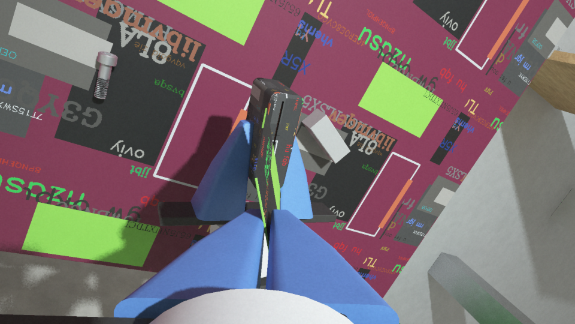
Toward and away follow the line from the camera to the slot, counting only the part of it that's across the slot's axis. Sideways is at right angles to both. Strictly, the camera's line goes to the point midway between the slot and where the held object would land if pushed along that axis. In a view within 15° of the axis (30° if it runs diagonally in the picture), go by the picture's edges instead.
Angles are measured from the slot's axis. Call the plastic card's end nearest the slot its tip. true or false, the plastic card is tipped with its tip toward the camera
false
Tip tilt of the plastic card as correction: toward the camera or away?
As correction, the tip should be tilted 16° toward the camera.
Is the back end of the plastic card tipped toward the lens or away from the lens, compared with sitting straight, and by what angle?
Toward the lens, 16°
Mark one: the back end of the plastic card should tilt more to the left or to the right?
right
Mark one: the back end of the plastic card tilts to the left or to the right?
left
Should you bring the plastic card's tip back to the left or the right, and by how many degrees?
The left, 14°
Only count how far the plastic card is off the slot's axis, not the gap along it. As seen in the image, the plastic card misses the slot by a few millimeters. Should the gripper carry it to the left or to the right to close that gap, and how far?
To the right, 2.9 mm
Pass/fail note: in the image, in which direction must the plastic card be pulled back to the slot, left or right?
Right
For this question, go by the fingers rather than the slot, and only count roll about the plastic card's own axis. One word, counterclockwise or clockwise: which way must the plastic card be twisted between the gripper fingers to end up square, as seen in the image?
clockwise
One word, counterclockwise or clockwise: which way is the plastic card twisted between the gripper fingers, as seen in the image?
counterclockwise
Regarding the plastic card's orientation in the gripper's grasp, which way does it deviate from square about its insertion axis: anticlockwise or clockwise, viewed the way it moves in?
Anticlockwise
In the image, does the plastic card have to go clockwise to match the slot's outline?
Yes.
